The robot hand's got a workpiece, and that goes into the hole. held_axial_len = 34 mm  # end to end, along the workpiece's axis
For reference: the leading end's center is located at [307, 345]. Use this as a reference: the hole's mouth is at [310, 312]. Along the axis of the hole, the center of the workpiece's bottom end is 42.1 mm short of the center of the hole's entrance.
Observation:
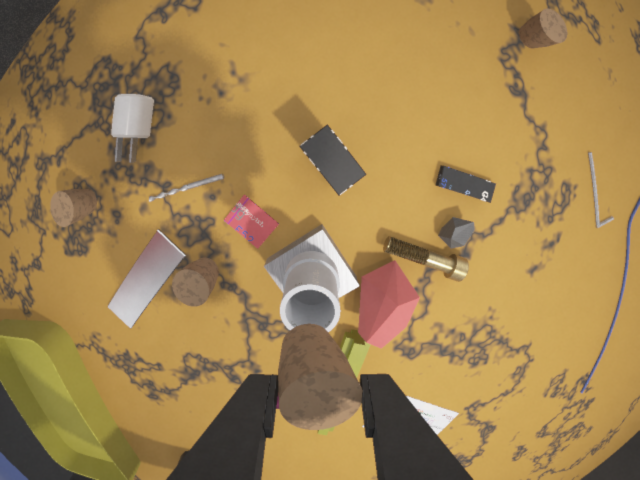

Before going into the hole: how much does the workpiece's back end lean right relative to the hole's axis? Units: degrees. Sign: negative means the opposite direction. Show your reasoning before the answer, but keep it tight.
Leading end at [307, 345]
30 mm back along its center line: [319, 394]
If it were straight, that would be at [304, 395]
The difference has a component of 15.1 px right
At about 3.05 px/mm, that's 15.1 / 3.05 = 5.0 mm
Its back end leans asin(5.0 / 30) = 10° that way, so its leading end points left
=> +10

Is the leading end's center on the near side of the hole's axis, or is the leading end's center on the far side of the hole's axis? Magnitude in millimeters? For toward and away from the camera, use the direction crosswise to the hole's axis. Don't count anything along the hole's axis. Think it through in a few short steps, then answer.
Leading end at [307, 345], hole at [310, 312]
Gap along the axis ≈ 42.1 mm
Pushed straight in, it lands at [309, 299]
Its miss has a component of 12.4 px to the near side
Scale that way ≈ 1.67 px/mm
Offset = 12.4 / 1.67 = 7.4 mm
=> Near side, 7.4 mm

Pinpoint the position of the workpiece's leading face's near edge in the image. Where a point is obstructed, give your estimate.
[308, 323]

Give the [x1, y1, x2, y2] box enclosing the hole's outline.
[285, 289, 334, 332]

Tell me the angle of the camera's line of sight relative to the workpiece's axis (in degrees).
35°

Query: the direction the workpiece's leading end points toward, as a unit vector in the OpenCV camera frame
[-0.17, -0.27, 0.95]
